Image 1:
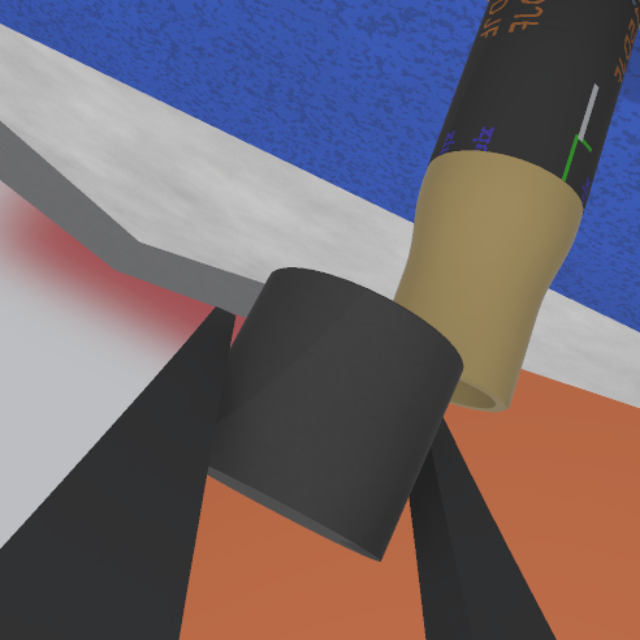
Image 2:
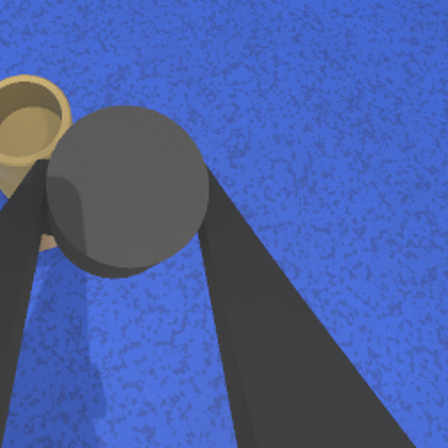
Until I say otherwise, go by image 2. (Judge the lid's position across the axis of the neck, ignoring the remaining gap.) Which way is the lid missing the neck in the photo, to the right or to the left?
It's missing it to the right.
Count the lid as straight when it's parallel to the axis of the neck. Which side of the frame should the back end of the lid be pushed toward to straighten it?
Left
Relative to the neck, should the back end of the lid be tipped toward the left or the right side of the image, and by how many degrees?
Toward the left side, 5 degrees
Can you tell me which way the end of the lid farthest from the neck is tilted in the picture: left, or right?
Right
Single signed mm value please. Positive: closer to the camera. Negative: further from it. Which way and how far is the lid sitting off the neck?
30.1
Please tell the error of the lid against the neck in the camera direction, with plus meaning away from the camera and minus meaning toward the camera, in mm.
-30.1 mm
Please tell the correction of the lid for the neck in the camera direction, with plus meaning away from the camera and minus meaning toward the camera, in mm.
+30.1 mm
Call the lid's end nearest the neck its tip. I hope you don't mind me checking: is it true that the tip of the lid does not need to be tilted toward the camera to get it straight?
No
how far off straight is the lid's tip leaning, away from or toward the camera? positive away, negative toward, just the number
+3°
